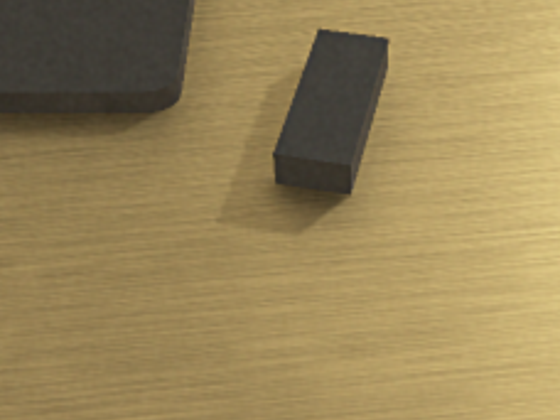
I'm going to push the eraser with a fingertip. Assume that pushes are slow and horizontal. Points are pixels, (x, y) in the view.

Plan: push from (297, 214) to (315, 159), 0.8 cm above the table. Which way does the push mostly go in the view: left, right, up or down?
up

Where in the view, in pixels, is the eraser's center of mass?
(334, 108)

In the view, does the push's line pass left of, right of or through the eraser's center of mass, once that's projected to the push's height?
Through it

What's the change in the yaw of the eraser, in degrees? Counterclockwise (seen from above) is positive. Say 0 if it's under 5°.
0
